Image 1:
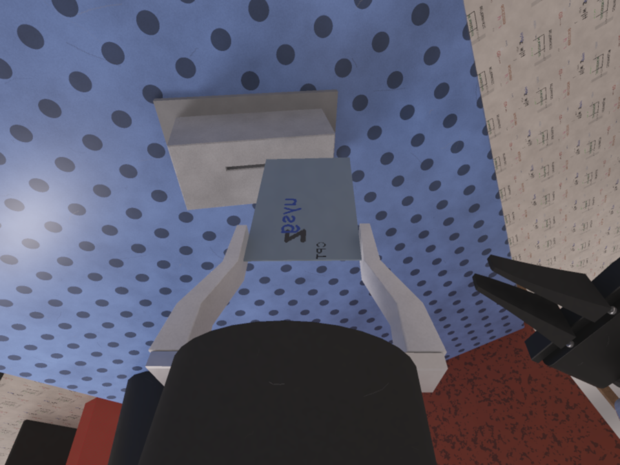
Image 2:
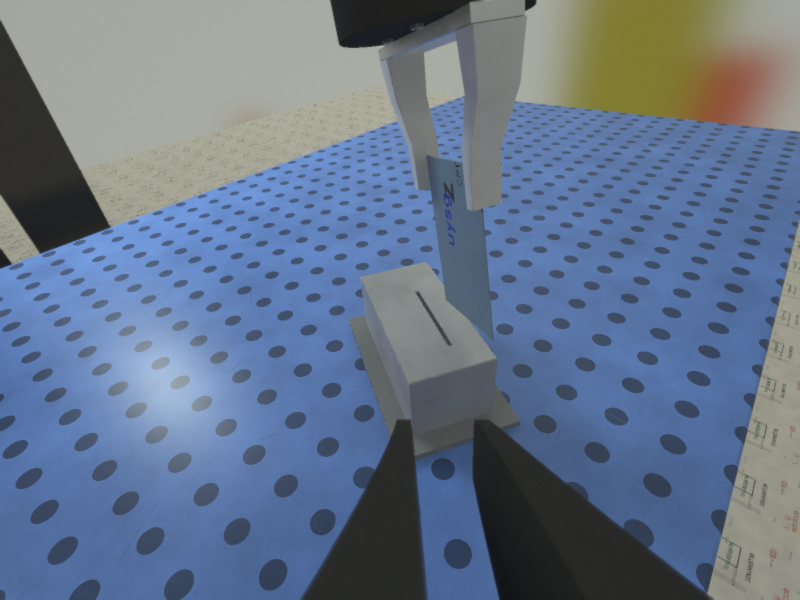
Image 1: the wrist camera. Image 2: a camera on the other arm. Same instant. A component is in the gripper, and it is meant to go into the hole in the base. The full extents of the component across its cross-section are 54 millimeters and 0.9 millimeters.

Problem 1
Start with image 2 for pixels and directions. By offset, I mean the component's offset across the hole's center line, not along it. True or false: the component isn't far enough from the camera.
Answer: True
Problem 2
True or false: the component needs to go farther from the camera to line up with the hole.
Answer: True
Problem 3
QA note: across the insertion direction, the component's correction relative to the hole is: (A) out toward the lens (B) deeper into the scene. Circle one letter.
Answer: B
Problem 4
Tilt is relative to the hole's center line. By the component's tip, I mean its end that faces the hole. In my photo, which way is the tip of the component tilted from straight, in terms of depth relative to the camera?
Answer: Toward the camera
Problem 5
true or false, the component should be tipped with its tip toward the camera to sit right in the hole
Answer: false
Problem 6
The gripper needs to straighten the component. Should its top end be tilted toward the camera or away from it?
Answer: toward
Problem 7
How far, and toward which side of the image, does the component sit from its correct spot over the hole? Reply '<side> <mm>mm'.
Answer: right 20.3mm
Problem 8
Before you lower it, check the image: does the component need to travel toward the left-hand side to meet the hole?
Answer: Yes
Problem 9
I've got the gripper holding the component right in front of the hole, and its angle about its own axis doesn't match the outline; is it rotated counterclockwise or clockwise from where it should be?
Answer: It's rotated 3.2° counterclockwise from where it should be.
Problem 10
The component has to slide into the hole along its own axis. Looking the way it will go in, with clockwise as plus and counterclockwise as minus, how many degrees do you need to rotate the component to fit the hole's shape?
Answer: +3.2°
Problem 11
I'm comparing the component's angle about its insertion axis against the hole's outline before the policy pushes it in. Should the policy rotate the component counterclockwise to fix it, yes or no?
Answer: No.
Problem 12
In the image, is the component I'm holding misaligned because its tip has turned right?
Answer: Yes
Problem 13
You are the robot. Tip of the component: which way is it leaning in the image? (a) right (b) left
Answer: a
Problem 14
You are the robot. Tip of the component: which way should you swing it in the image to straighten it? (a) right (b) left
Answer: b
